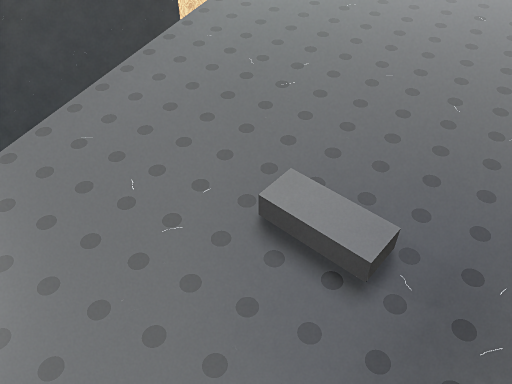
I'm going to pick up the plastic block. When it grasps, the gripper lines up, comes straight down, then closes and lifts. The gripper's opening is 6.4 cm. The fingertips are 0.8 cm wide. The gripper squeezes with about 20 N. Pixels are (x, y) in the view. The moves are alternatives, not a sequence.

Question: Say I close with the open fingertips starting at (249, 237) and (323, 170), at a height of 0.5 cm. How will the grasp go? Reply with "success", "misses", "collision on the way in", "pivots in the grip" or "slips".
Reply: success

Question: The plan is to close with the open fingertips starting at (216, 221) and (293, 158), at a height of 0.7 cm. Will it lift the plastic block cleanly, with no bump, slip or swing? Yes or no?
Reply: No

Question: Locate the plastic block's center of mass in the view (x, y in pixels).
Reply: (325, 220)
